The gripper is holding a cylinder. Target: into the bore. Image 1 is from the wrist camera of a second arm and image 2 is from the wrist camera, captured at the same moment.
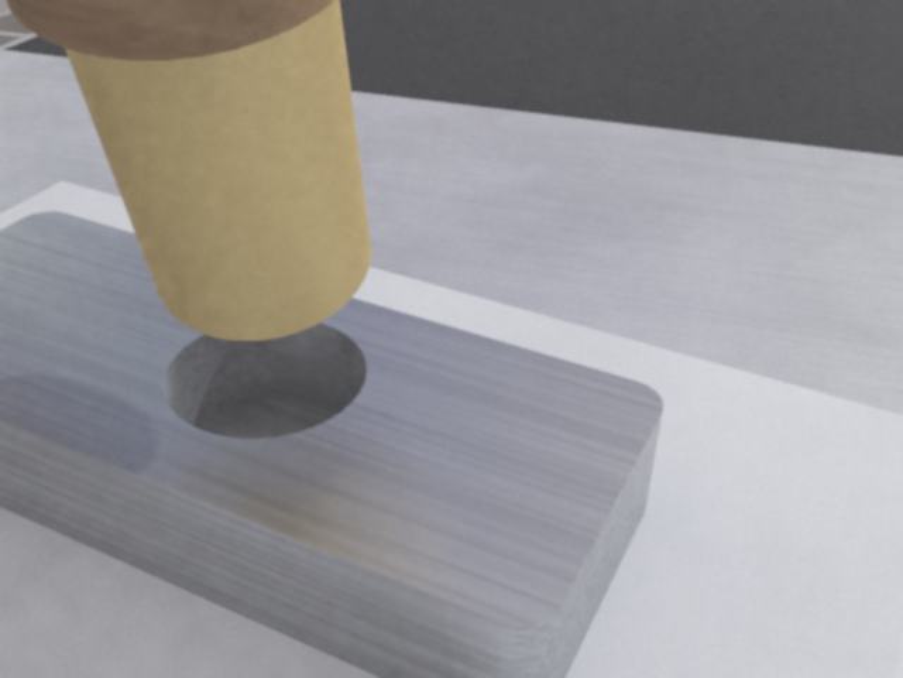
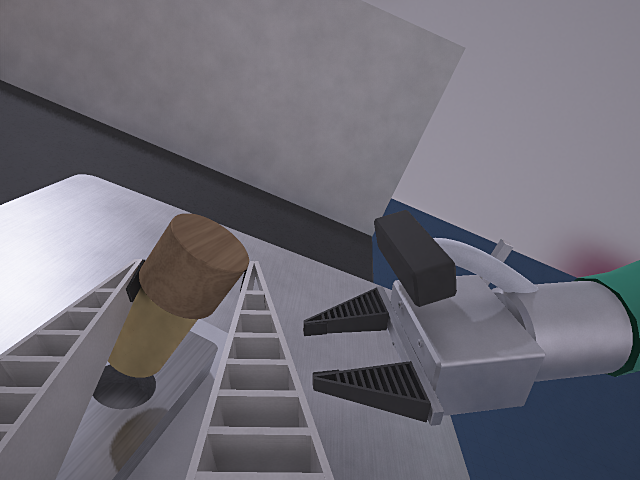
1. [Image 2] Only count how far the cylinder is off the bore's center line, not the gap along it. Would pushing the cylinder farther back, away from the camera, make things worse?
Yes
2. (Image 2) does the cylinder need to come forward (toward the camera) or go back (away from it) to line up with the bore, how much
forward, 1.7 mm
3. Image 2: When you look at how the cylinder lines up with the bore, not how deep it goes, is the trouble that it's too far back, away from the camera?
Yes
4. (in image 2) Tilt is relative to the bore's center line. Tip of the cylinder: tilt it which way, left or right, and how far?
15° to the right
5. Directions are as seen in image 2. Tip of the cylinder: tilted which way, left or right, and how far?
15° to the left
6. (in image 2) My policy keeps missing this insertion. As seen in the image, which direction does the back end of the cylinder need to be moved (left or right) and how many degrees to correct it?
Left, 15 degrees
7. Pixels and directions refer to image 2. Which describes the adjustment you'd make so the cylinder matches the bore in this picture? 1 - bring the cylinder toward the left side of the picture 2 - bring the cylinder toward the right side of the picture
1
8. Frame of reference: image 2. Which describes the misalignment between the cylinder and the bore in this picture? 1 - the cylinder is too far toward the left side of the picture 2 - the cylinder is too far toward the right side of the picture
2
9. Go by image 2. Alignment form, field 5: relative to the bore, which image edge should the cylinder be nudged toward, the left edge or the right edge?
Left edge
